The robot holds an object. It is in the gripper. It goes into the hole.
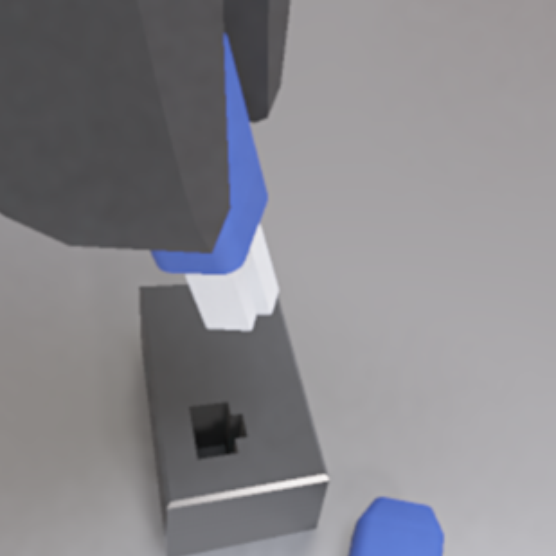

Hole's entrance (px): [213, 429]
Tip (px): [239, 301]
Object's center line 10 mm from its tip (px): [224, 255]
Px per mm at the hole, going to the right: 5.6
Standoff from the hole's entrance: 39 mm
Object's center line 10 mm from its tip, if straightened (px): [244, 253]
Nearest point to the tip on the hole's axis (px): [223, 285]

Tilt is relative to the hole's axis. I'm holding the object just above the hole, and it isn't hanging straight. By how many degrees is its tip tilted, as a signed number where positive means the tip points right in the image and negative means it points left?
16°

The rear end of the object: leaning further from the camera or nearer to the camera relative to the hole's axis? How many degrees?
3 deg nearer

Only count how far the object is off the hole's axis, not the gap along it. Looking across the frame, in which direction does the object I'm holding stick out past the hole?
To the right.

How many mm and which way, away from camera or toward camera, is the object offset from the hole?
3 mm toward the camera.

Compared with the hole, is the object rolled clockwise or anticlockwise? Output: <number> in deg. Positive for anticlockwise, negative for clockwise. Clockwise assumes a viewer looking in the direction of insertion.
-24

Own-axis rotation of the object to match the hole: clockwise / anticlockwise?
Anticlockwise
